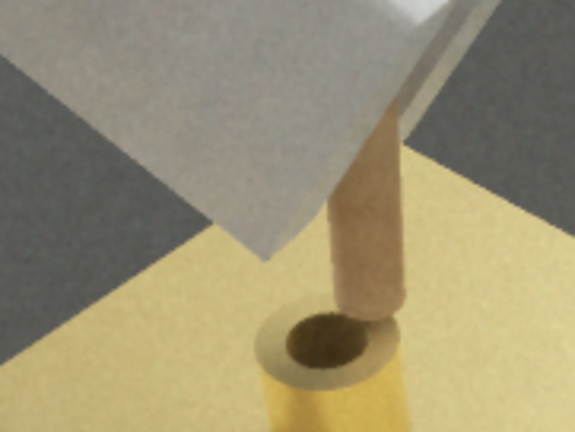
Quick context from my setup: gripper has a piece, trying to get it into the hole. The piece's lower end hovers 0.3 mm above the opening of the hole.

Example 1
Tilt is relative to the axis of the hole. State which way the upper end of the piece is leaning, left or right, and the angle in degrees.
Right, 3 degrees

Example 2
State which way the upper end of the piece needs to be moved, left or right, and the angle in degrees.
Left, 3 degrees

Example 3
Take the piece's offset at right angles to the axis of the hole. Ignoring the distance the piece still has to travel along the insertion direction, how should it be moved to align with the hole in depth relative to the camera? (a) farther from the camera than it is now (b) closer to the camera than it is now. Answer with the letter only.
b

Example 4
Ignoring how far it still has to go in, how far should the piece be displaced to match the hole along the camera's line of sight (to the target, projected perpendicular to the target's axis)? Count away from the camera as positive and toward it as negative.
-3 mm

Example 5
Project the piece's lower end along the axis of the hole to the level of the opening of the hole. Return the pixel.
[370, 303]

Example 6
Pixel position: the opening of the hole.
[327, 340]

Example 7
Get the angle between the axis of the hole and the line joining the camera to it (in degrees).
48

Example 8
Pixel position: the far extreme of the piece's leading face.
[367, 281]

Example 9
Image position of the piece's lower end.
[370, 300]

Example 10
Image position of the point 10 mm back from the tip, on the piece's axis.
[362, 172]
